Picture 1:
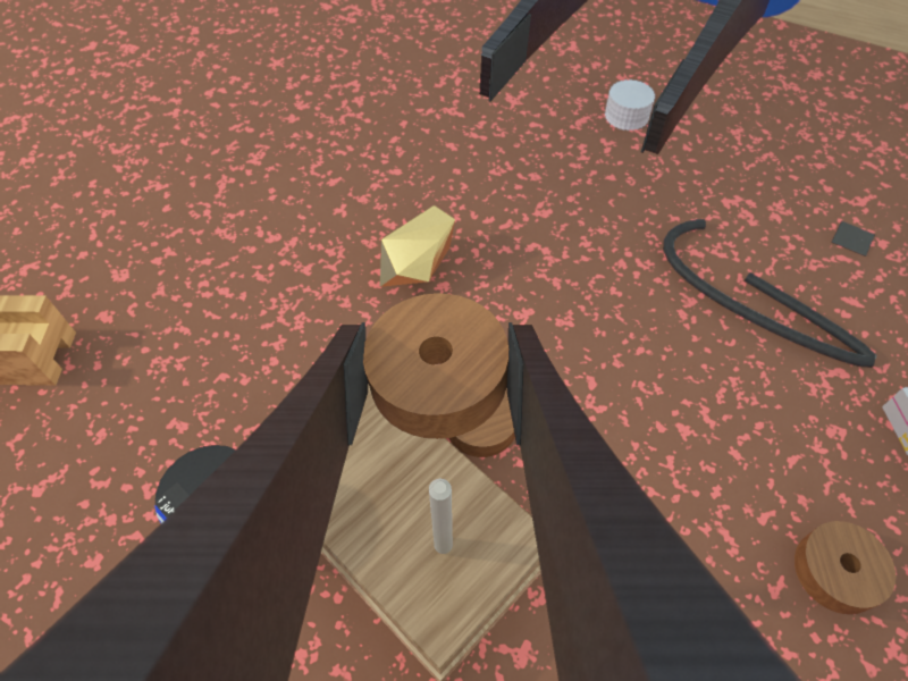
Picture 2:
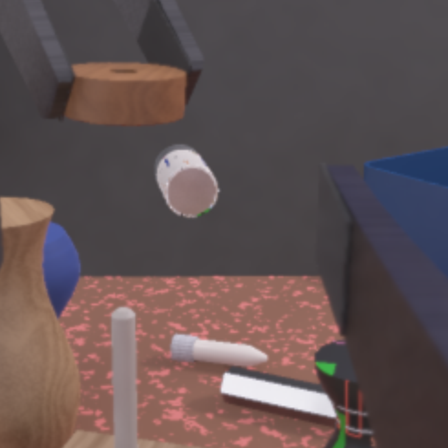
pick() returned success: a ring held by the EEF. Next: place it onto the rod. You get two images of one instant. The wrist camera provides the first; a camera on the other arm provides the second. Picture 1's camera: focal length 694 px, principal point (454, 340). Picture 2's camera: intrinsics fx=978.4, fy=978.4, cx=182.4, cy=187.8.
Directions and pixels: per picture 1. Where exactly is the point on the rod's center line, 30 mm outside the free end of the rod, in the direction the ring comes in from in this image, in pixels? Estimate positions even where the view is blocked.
(437, 441)
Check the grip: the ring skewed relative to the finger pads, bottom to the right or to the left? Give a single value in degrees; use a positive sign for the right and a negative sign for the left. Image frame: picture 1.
2
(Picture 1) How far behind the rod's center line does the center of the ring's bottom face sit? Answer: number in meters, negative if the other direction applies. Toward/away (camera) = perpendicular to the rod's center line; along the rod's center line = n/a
0.0042
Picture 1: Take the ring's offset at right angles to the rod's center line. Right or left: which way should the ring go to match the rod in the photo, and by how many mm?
Left, 1.1 mm
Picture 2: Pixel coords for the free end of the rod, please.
(123, 309)
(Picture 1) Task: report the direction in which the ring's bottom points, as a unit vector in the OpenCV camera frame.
[0.04, 0.57, 0.82]
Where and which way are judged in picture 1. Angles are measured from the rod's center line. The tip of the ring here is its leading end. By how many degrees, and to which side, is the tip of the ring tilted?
2° to the right
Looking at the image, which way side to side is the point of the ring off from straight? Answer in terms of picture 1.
Right
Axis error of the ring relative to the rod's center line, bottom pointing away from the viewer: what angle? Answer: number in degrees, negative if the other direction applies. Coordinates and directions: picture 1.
-1
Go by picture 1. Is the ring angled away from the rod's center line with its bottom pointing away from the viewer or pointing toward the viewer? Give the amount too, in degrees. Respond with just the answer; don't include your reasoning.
Toward, 1 degree
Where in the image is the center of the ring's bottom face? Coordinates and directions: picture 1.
(438, 377)
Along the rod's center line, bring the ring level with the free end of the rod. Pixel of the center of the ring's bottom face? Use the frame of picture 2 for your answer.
(127, 315)
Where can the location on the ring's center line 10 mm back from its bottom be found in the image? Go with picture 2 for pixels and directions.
(123, 73)
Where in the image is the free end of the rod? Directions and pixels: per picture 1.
(440, 487)
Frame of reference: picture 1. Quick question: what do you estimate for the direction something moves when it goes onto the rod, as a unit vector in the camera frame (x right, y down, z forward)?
[0.01, 0.55, 0.83]
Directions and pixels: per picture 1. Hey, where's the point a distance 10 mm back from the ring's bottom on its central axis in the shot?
(435, 352)
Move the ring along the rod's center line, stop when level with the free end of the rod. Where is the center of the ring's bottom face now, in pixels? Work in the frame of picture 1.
(443, 472)
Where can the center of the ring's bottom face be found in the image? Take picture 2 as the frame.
(123, 113)
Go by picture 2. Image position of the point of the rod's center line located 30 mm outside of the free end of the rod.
(120, 201)
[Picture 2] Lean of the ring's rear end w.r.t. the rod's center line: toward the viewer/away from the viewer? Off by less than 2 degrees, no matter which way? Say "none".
none
